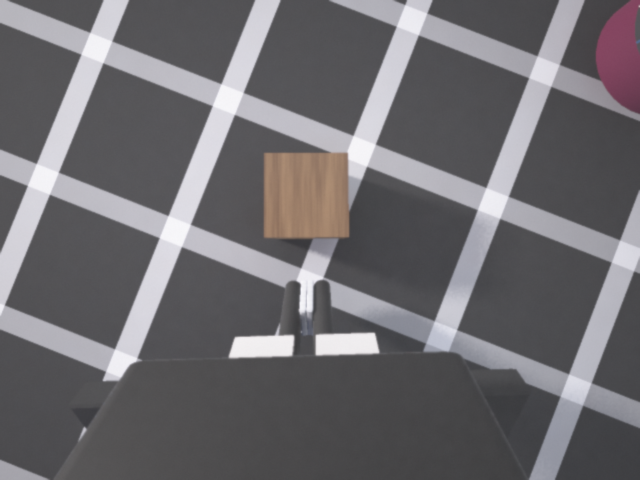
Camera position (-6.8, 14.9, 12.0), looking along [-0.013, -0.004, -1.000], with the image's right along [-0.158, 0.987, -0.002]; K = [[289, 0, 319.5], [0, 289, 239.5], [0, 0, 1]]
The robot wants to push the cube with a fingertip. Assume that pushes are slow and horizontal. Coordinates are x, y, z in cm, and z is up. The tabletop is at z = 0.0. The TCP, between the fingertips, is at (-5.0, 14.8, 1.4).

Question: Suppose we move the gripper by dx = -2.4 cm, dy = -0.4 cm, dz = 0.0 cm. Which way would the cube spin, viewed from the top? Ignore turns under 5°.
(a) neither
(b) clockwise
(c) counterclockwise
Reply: a

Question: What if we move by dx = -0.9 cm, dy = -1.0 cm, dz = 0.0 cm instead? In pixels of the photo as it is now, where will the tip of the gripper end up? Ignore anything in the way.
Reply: (284, 263)

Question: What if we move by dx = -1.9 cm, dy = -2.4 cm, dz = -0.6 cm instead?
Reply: (256, 230)

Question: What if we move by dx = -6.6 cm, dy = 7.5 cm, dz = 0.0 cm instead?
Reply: (538, 146)

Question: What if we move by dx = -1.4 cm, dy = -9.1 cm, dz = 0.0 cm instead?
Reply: (70, 213)
